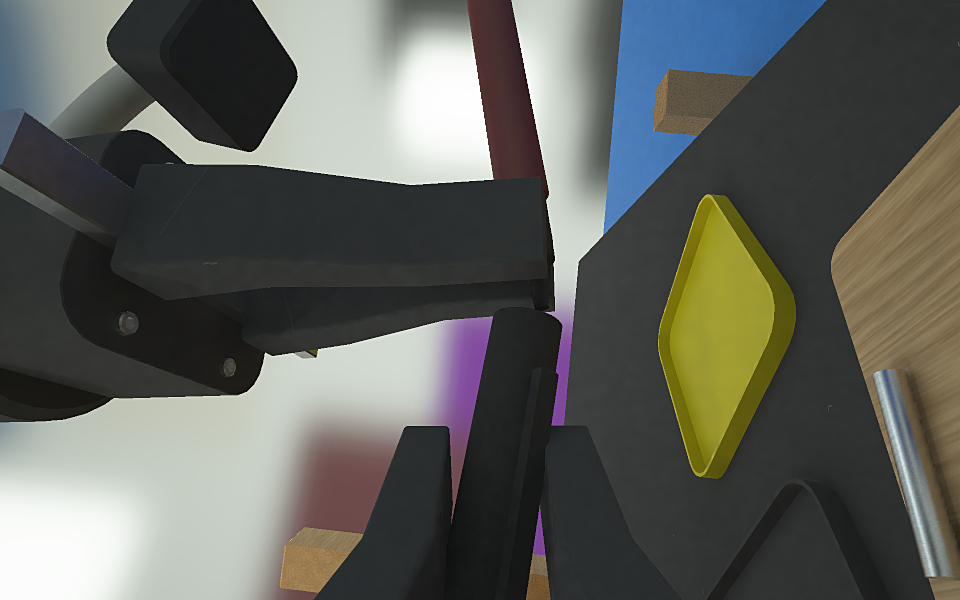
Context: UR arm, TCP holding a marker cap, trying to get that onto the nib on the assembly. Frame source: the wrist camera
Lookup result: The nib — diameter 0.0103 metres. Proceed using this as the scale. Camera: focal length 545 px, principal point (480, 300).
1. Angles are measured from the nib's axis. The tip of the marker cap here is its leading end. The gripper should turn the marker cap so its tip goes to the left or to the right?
So the tip goes to the left.
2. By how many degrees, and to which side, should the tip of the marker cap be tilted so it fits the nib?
17.7° to the left
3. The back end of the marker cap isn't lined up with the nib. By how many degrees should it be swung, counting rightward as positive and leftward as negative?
+17.7°
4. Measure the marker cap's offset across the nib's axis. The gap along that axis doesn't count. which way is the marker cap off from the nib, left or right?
left
